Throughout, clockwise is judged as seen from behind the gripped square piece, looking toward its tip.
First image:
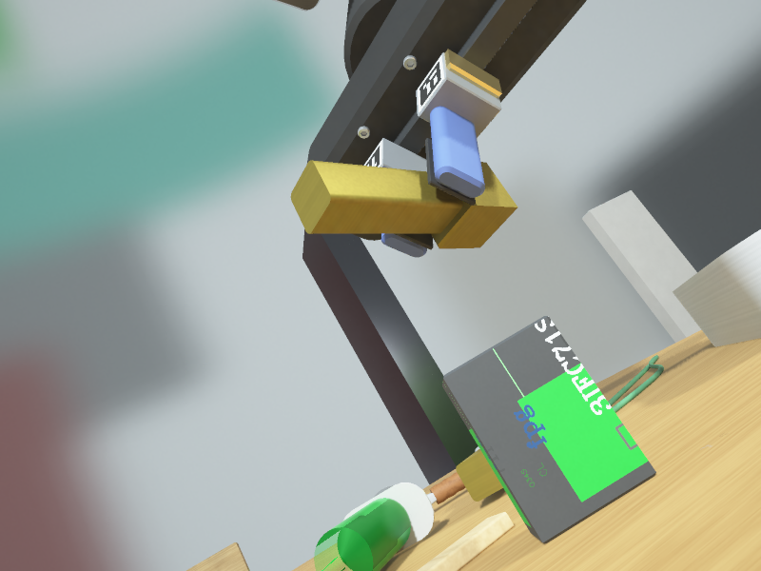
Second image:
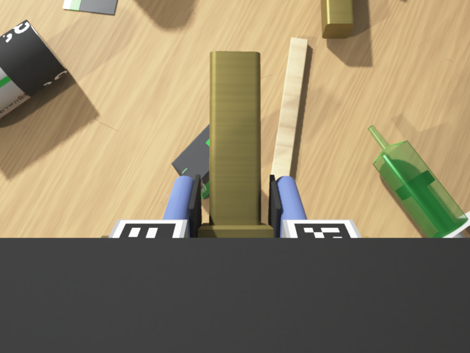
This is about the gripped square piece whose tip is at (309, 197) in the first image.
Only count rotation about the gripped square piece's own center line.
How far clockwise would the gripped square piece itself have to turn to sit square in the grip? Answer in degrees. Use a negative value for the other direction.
-2.9
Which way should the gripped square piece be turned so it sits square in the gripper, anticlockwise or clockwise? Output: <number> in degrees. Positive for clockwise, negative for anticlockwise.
-2.9
